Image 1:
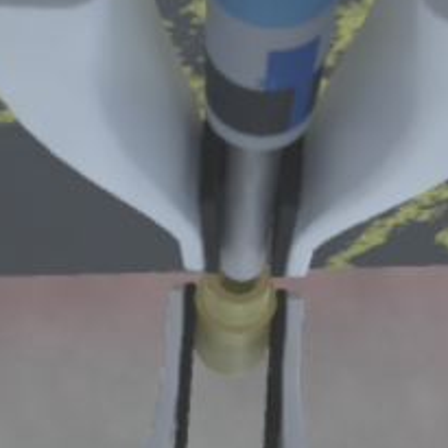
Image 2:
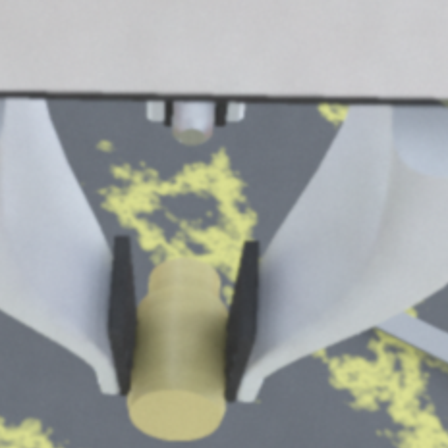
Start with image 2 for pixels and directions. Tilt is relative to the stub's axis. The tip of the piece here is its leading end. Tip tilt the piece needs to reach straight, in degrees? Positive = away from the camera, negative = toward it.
-10.0°
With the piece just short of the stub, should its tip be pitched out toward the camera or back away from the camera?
Out toward the camera
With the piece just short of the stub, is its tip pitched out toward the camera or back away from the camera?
Back away from the camera
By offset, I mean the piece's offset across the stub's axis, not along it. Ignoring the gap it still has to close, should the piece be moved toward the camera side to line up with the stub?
Yes
